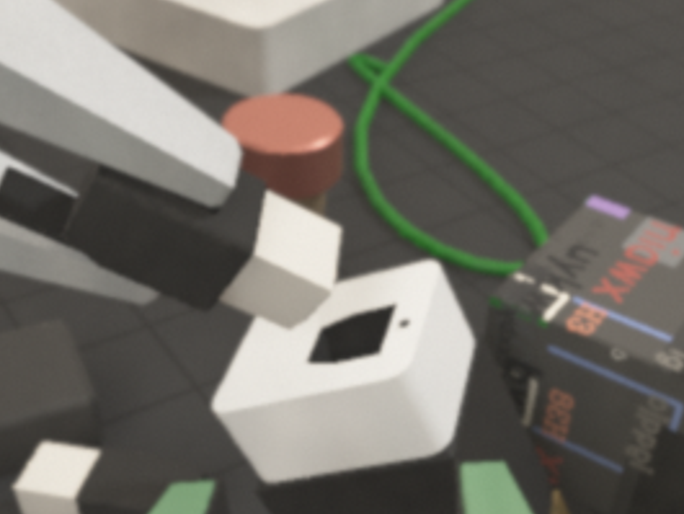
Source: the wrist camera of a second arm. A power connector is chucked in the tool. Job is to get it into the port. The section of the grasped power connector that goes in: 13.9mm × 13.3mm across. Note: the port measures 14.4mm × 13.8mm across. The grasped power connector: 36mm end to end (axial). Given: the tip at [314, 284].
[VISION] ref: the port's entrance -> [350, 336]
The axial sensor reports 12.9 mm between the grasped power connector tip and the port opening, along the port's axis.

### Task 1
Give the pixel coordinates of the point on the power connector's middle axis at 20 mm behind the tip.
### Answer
[195, 228]
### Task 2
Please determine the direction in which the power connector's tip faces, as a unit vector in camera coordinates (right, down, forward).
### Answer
[0.82, 0.36, 0.45]
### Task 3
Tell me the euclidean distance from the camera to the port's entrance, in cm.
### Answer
16.3 cm
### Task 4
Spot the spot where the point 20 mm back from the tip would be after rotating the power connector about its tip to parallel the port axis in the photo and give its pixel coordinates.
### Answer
[252, 174]
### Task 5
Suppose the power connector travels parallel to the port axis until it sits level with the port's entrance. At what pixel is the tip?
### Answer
[350, 347]
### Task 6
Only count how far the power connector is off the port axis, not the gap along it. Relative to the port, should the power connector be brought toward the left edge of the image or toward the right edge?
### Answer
It should be brought toward the right edge.
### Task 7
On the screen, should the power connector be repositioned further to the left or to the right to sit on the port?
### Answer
It should be repositioned further to the right.
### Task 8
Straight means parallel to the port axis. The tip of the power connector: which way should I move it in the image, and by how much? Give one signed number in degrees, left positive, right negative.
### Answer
34°
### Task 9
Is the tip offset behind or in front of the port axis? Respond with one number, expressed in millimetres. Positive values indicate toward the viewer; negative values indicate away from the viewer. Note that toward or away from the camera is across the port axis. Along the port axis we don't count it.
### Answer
3.2
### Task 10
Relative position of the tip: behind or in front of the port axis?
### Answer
in front
